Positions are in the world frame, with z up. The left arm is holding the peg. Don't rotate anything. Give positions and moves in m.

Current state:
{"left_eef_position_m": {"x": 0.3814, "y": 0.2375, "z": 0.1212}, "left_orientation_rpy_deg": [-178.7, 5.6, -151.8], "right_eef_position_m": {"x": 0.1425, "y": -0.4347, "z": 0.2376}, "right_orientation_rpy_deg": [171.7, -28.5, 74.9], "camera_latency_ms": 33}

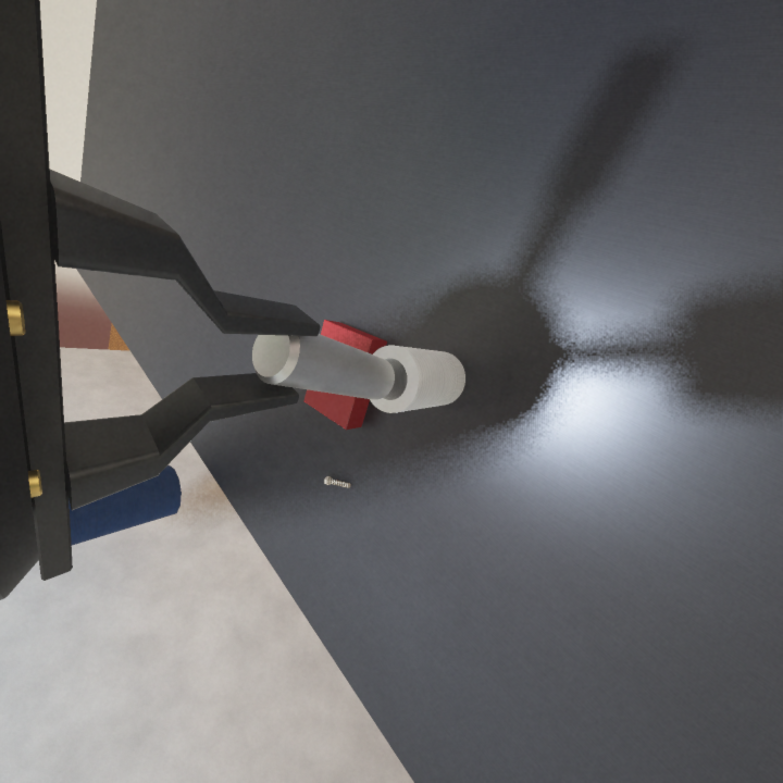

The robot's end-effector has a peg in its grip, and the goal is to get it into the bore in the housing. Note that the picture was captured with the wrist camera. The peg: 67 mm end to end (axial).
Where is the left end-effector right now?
{"x": 0.3814, "y": 0.2375, "z": 0.1212}

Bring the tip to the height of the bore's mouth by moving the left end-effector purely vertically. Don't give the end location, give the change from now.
{"x": 0.0000, "y": 0.0000, "z": -0.0101}
